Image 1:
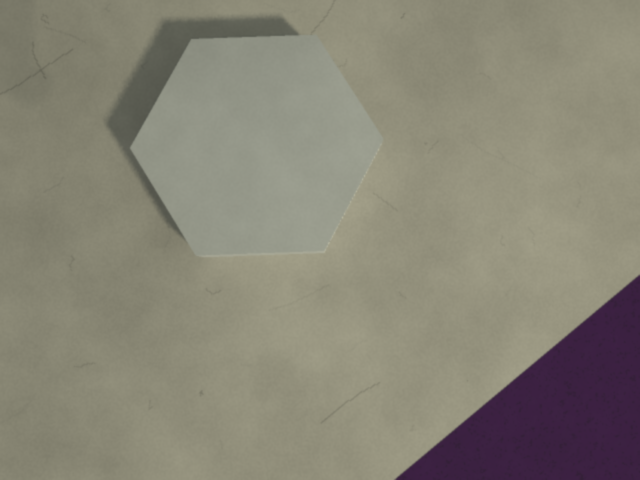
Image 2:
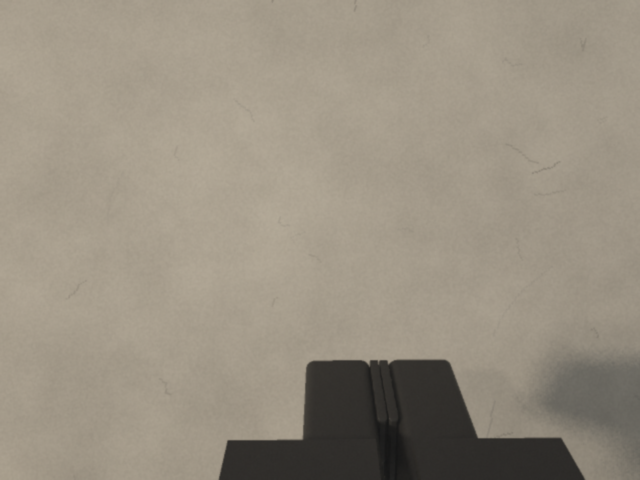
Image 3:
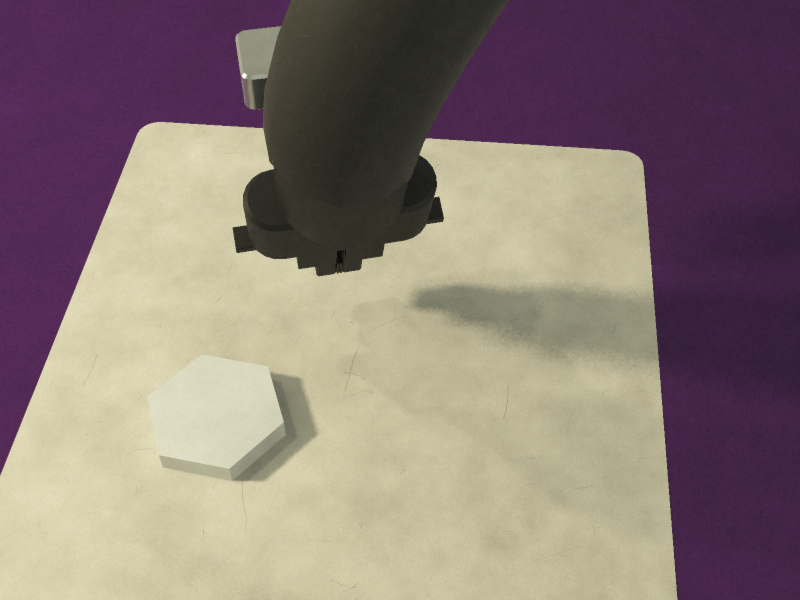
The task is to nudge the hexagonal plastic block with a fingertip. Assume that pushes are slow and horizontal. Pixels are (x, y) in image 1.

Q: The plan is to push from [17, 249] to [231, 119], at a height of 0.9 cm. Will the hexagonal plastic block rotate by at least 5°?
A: Yes
